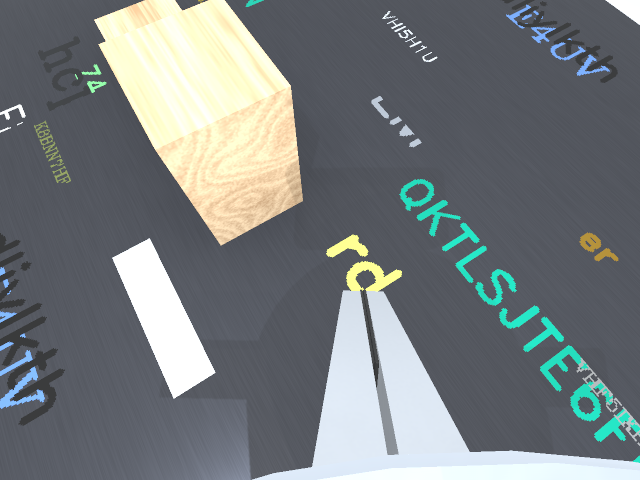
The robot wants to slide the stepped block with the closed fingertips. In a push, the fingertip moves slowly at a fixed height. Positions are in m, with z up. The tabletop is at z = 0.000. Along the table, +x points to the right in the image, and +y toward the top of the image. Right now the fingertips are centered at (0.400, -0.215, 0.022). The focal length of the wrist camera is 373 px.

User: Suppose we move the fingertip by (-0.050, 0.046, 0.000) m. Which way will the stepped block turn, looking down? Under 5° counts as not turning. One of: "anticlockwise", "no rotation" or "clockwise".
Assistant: clockwise
